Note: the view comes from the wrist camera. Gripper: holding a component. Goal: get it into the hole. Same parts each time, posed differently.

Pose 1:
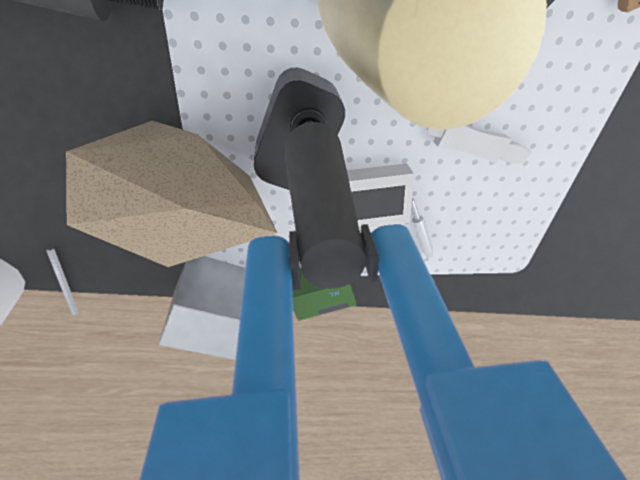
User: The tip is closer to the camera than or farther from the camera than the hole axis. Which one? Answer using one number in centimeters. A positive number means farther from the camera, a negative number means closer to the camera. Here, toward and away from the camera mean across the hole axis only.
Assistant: 0.02
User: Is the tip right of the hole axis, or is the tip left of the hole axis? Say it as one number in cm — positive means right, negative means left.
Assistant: 0.00
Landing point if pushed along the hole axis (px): (309, 129)
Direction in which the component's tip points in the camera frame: [-0.10, -0.62, 0.78]

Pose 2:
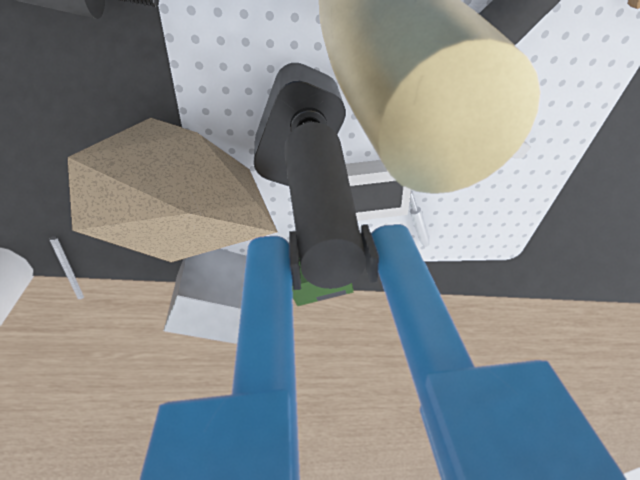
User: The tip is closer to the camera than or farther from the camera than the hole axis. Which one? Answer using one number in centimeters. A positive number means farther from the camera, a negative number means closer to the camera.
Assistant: 0.01
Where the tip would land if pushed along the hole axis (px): (309, 129)
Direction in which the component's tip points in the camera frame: [-0.10, -0.62, 0.78]

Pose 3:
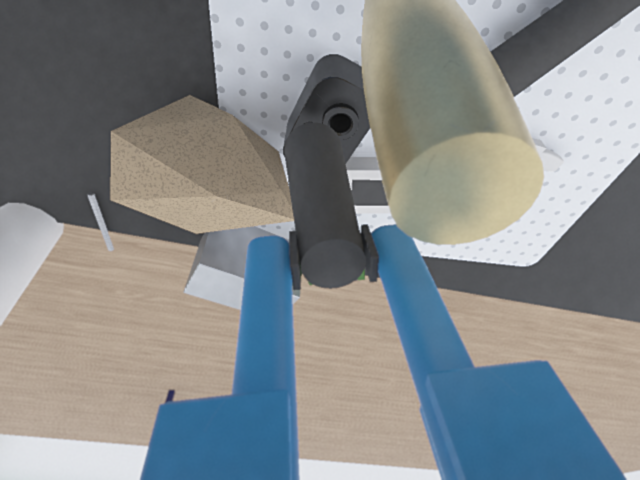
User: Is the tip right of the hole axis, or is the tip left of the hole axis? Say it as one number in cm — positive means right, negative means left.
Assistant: -1.52
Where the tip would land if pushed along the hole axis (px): (310, 124)
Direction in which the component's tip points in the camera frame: [-0.10, -0.62, 0.78]
